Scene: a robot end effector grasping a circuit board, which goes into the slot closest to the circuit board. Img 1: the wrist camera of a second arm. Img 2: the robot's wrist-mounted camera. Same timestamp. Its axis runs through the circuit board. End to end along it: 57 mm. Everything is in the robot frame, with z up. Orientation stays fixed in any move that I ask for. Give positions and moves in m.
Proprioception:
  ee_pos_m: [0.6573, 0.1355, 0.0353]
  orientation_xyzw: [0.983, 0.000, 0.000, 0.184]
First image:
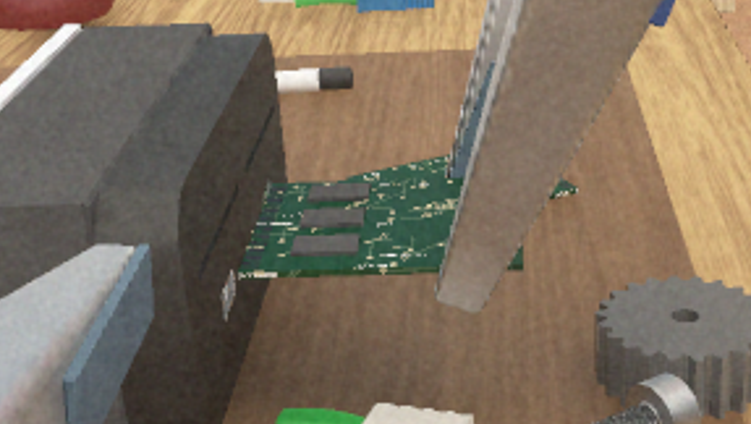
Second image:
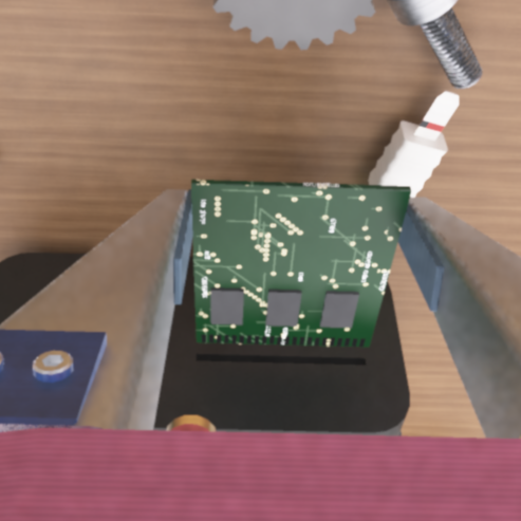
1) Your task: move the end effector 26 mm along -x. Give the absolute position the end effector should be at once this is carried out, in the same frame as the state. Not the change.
[0.6313, 0.1355, 0.0353]
